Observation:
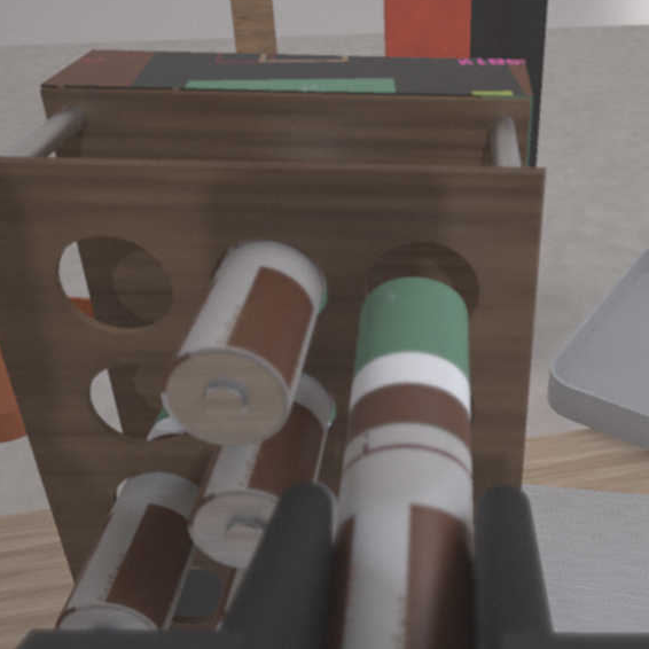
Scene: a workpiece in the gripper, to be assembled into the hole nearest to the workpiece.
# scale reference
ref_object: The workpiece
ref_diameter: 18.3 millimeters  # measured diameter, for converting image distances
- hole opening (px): (422, 291)
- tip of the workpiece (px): (414, 314)
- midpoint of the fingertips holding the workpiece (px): (404, 552)
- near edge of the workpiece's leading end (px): (418, 275)
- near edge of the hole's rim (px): (427, 242)
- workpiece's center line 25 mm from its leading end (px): (409, 433)
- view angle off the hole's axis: 32 deg
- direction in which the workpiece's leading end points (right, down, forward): [-0.03, -0.64, 0.76]
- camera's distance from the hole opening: 14.2 cm
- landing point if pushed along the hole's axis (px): (415, 303)
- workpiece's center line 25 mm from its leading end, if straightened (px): (405, 410)
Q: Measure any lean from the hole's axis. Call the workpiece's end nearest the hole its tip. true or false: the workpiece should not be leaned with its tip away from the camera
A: false
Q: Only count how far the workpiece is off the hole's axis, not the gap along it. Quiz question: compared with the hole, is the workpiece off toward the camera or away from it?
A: Away from it
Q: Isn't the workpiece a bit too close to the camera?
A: No
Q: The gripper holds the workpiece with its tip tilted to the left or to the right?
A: The tip is tilted to the left.
